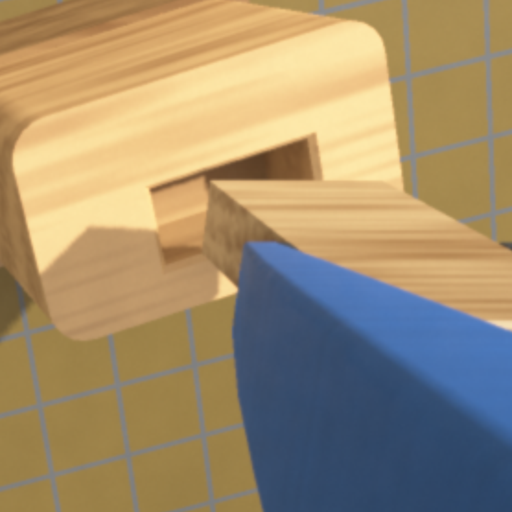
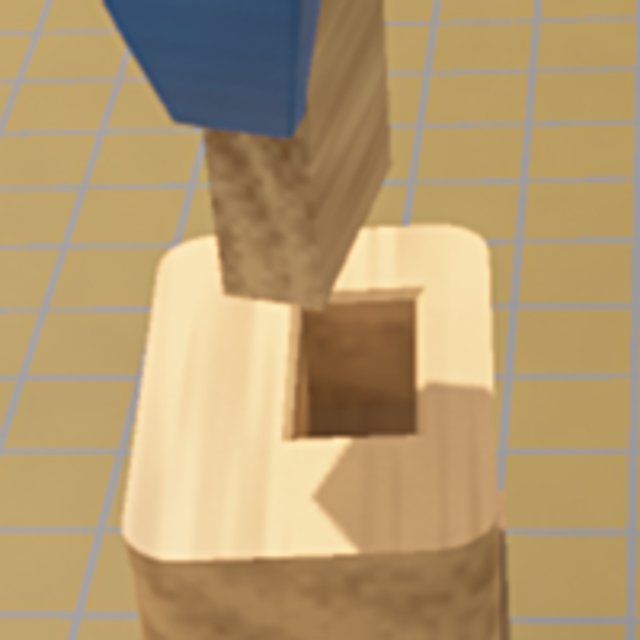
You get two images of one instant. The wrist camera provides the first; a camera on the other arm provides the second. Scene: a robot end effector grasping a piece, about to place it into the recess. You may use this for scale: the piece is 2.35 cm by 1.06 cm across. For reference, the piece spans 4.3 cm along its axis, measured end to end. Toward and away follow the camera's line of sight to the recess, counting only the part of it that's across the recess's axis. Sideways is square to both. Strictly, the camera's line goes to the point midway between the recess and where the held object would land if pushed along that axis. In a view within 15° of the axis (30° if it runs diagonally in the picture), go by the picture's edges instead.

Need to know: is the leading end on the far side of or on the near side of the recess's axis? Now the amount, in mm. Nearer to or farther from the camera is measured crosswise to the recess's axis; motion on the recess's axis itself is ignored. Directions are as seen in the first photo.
Near side, 4 mm

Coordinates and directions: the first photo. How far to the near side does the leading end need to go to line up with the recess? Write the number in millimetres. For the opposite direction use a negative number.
-4

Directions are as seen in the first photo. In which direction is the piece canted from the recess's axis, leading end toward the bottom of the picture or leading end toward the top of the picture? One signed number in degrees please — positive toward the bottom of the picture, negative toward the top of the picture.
-5.0

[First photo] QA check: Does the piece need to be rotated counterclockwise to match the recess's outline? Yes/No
Yes

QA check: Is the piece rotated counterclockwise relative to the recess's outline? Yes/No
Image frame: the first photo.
No

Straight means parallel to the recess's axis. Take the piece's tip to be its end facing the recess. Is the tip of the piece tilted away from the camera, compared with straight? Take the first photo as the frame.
Yes

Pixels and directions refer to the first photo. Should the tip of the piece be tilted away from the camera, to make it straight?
No

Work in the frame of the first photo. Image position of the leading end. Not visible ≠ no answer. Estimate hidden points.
[289, 216]

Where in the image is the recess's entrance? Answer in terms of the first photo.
[239, 203]

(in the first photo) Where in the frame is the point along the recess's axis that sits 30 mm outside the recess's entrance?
[369, 275]

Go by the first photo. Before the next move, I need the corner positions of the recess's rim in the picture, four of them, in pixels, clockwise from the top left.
[151, 190], [311, 139], [323, 216], [168, 267]

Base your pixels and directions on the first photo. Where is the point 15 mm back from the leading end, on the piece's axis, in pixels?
[348, 258]

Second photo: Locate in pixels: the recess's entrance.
[356, 360]

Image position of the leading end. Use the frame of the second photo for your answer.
[309, 233]

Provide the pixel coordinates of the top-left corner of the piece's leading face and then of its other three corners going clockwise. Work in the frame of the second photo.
[298, 160], [385, 172], [320, 310], [230, 296]

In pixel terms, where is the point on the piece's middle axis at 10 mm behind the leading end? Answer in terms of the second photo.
[302, 148]

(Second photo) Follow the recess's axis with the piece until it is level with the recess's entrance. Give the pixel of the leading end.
[320, 369]

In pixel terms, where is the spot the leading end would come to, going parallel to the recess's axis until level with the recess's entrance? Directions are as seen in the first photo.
[227, 183]
